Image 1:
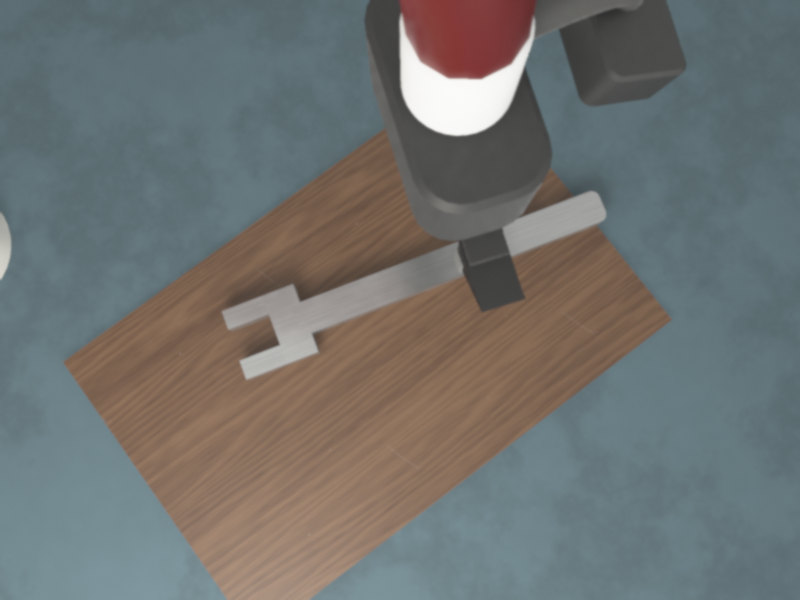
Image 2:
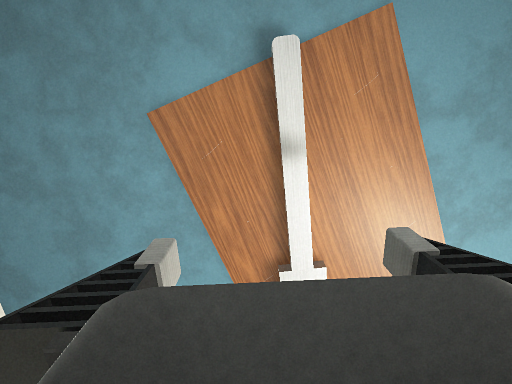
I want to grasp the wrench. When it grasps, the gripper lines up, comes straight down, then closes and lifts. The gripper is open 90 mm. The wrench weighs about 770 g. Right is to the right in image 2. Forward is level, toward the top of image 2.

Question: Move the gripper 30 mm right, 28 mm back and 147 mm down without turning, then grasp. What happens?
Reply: It's held firmly, and lifts cleanly.

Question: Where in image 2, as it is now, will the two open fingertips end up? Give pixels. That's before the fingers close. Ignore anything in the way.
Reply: [250, 204] and [339, 200]

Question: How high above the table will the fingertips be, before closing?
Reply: 7 mm

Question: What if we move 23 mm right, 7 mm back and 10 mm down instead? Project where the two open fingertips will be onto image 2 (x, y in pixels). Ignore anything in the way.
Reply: [234, 257] and [419, 248]

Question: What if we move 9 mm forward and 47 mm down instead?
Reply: [199, 202] and [348, 195]
